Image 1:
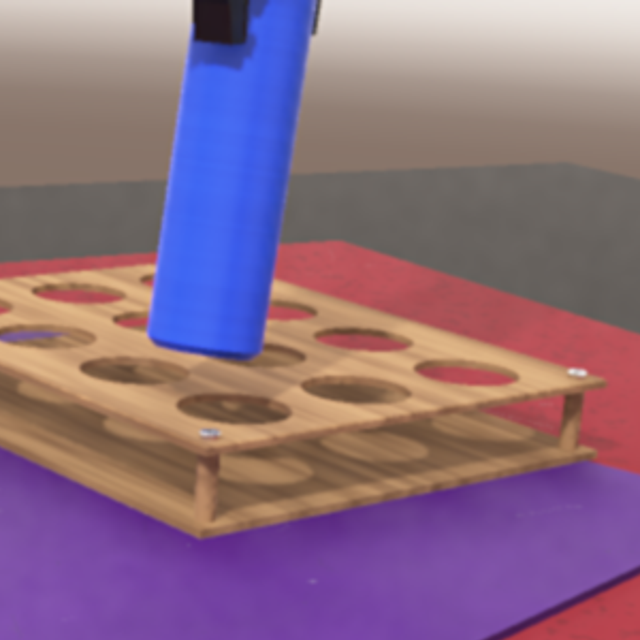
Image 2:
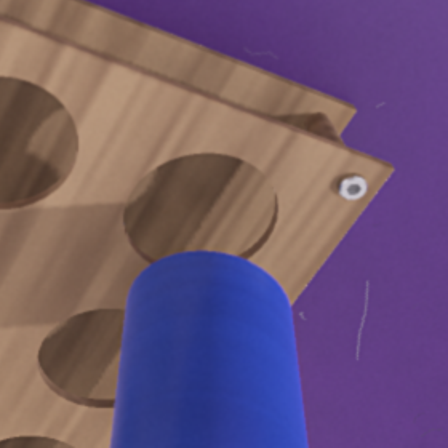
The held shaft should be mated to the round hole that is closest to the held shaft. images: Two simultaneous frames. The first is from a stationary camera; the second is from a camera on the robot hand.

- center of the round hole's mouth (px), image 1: (234, 408)
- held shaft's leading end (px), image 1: (203, 352)
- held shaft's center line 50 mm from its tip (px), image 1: (235, 133)
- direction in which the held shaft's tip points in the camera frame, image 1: [-0.15, 0.97, 0.21]
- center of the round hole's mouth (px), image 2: (200, 216)
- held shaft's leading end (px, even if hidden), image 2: (207, 305)
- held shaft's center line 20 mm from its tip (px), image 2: (207, 404)
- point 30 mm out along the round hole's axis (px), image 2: (238, 352)
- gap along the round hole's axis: 11.8 mm
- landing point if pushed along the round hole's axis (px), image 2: (195, 256)
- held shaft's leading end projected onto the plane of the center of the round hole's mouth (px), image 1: (199, 401)
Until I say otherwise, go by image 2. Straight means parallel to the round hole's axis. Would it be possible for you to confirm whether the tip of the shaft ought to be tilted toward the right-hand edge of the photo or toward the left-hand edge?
It ought to be tilted toward the left-hand edge.
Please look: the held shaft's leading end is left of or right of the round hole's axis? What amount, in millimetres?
left, 2.7 mm
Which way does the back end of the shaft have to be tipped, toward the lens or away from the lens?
Away from the lens
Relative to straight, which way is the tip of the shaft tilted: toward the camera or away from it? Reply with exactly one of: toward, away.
away
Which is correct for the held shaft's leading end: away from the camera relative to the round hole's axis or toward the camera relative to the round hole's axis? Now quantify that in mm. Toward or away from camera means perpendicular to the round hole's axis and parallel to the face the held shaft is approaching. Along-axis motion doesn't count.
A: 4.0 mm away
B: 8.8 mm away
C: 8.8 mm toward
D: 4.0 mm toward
B
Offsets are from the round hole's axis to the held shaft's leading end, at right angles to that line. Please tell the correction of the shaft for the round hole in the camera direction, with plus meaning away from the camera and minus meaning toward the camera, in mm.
-8.8 mm
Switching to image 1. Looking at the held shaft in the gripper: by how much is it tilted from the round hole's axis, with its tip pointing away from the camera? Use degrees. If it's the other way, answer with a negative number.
-9
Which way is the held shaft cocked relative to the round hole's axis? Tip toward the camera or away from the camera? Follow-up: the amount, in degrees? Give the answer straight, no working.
toward, 9°
